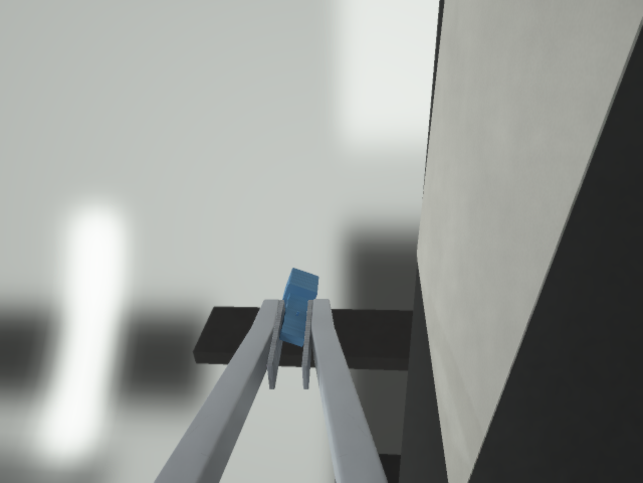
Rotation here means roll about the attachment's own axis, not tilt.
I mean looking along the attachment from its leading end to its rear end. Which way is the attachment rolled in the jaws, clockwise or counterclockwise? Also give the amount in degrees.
counterclockwise, 21°

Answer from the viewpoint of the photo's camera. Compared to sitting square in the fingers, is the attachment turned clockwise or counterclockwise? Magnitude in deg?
clockwise, 21°

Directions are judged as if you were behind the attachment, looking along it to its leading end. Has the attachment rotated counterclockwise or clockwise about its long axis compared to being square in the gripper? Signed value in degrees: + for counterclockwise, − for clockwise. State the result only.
-21
